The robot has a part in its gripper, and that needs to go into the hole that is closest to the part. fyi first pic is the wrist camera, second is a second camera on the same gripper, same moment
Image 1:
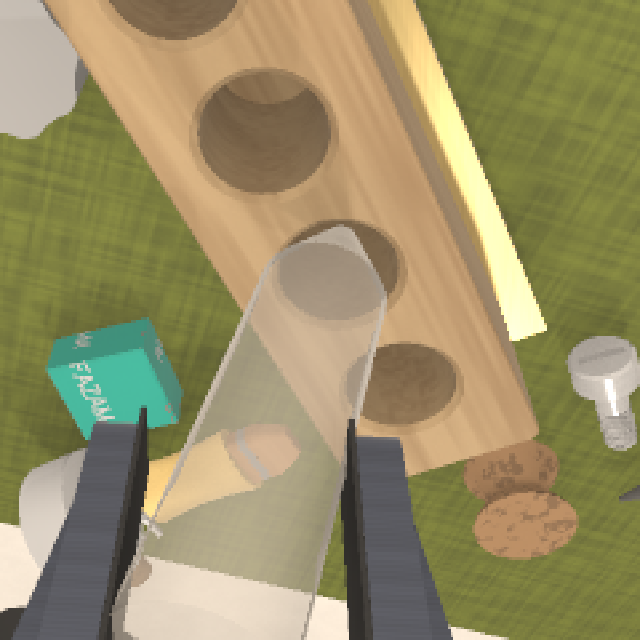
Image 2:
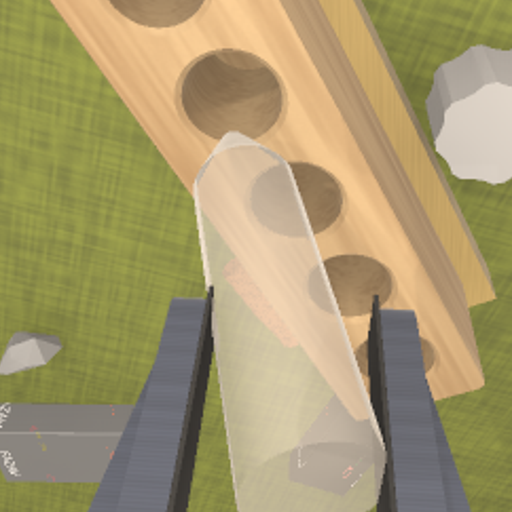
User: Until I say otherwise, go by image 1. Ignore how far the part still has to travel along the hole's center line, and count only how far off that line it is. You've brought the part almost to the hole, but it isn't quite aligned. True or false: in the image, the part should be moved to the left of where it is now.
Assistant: True
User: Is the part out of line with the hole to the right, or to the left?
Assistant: right
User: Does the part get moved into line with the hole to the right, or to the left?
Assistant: left
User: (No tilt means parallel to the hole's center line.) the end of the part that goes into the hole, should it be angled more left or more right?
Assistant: left
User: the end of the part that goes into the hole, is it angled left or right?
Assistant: right
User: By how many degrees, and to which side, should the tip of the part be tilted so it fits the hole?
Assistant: 13° to the left
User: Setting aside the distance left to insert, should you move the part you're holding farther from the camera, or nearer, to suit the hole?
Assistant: Farther
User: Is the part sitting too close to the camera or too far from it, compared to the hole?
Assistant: Too close
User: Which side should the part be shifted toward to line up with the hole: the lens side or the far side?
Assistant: the far side
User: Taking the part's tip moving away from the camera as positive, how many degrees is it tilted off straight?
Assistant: 2°
